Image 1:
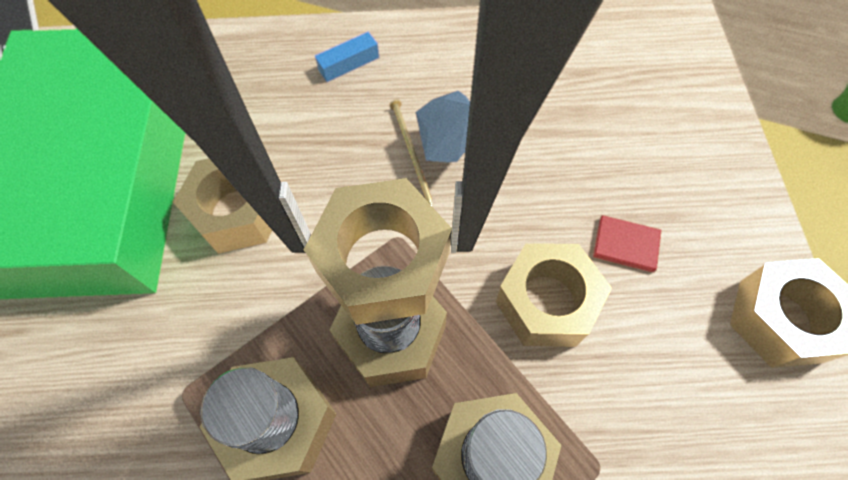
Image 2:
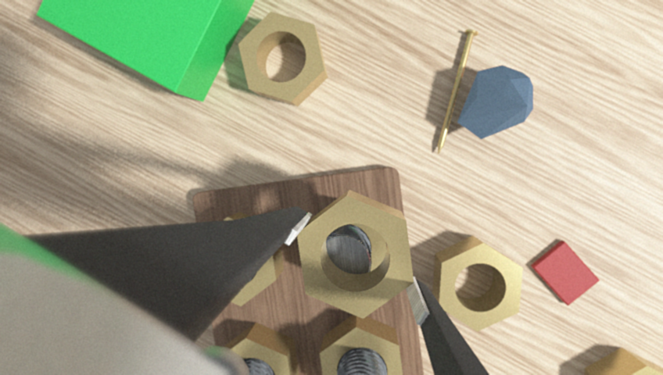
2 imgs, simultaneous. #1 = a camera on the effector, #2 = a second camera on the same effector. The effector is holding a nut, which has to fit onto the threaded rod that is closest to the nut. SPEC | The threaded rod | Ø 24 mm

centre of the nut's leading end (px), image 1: (383, 263)
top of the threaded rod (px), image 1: (382, 297)
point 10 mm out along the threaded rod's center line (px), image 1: (380, 286)
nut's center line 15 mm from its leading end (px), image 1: (379, 246)
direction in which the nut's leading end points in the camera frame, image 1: [0.01, 0.40, 0.92]
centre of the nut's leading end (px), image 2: (356, 244)
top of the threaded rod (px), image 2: (342, 263)
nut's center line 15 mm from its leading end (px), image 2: (355, 254)
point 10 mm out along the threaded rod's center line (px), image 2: (341, 270)
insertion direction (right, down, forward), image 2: [0.08, -0.07, 0.99]
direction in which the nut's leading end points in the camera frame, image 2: [0.09, -0.10, 0.99]
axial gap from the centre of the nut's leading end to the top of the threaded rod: 3.4 mm
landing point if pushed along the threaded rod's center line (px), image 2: (356, 242)
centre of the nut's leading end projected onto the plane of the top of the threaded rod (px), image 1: (384, 267)
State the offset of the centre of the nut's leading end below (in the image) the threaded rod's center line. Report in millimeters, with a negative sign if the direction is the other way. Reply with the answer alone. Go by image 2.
-8.8
